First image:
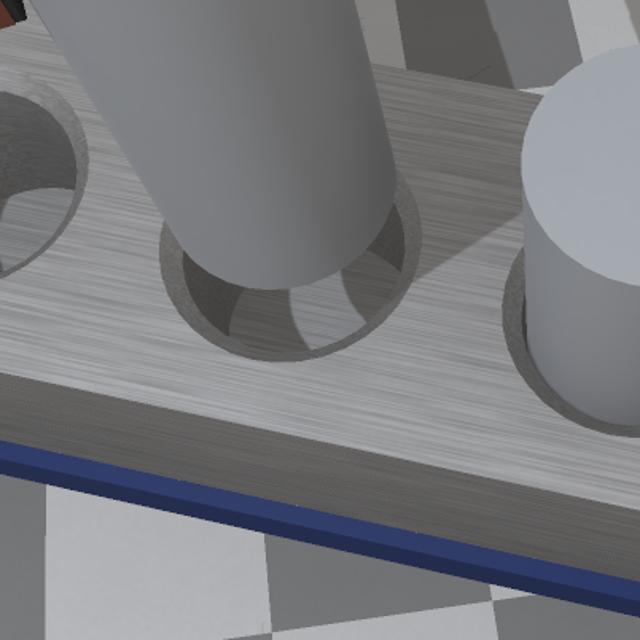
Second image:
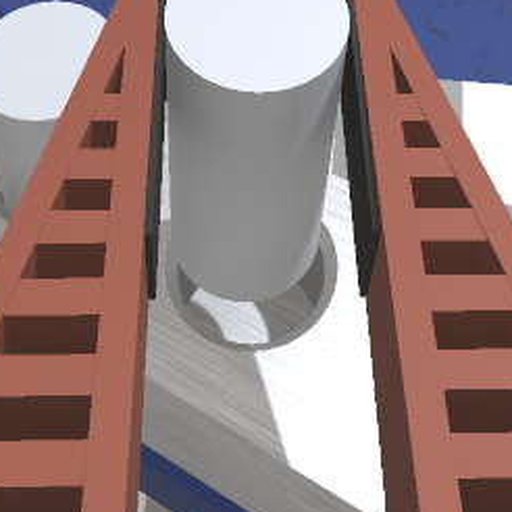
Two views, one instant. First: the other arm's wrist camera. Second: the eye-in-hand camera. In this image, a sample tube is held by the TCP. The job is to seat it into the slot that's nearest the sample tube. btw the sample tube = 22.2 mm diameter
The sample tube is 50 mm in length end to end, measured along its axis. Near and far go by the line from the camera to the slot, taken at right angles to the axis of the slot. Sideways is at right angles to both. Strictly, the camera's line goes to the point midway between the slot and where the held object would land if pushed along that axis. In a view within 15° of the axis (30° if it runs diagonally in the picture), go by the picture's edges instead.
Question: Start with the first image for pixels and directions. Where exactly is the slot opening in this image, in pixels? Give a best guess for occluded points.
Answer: (290, 240)

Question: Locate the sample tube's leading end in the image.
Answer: (282, 188)

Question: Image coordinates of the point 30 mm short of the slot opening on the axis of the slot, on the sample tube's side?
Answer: (221, 63)

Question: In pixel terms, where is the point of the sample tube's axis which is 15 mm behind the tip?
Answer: (244, 98)

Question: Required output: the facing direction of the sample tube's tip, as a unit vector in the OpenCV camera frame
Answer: [0.05, 0.30, 0.95]

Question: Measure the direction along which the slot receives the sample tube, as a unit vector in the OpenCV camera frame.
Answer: [0.03, 0.31, 0.95]

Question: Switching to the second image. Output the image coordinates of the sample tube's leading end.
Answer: (244, 232)

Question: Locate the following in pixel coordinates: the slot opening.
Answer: (251, 263)

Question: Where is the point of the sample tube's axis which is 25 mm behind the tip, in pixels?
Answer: (250, 137)

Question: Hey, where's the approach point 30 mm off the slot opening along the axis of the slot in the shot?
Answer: (253, 154)

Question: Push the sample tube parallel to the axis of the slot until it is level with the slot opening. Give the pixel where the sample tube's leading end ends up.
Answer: (244, 264)

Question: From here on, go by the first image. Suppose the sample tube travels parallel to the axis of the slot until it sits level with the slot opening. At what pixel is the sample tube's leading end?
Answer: (300, 236)

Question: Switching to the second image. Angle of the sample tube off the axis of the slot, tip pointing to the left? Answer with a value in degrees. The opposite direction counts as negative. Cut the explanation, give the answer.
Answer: 1

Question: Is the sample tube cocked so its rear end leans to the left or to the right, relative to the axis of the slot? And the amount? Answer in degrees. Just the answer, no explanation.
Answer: 1 deg right

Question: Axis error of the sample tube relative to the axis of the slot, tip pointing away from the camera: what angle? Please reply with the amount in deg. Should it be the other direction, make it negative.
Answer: 0

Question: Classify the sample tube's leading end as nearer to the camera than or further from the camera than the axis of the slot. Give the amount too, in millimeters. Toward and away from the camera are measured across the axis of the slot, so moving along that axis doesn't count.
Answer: 0.2 mm nearer

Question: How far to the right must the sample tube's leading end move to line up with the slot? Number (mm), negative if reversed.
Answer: 1.1

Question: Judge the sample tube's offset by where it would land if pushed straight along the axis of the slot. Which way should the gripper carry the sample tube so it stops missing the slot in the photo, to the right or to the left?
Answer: It should carry it to the right.
